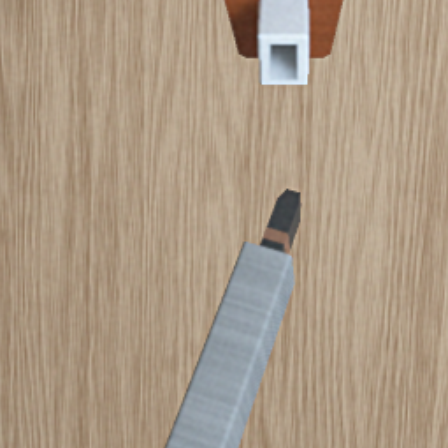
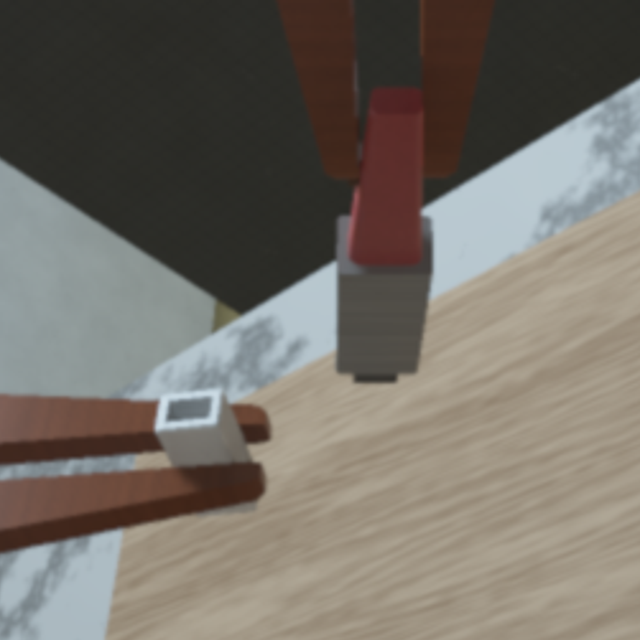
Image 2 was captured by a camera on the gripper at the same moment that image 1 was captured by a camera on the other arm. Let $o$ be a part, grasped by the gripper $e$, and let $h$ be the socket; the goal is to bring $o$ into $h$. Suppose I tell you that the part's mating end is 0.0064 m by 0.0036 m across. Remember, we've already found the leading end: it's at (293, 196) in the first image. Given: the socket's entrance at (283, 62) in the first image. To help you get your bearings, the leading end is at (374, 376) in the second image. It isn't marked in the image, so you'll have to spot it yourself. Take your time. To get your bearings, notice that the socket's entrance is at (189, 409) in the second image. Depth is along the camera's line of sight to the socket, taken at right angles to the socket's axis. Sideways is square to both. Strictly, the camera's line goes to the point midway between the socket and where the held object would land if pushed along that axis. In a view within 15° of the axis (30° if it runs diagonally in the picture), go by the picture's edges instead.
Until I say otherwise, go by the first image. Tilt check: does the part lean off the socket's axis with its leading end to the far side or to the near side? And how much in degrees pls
near side, 13°

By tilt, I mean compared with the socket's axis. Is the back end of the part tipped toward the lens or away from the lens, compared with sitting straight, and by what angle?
Away from the lens, 13°
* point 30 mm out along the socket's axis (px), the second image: (129, 276)
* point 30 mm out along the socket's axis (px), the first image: (280, 237)
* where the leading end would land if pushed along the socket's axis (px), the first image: (294, 190)

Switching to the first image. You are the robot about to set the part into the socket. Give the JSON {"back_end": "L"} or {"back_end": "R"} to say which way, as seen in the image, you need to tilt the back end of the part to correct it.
{"back_end": "R"}

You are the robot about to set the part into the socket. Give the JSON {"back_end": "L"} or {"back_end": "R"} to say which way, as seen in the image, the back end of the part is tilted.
{"back_end": "L"}

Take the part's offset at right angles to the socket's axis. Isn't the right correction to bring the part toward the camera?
Yes

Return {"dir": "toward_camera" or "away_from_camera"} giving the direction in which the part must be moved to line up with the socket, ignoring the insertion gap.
{"dir": "toward_camera"}
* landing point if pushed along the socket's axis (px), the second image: (376, 382)

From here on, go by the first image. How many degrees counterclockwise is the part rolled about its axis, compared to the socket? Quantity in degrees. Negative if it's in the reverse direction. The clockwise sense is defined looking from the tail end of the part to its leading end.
0
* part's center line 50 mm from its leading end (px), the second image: (386, 231)
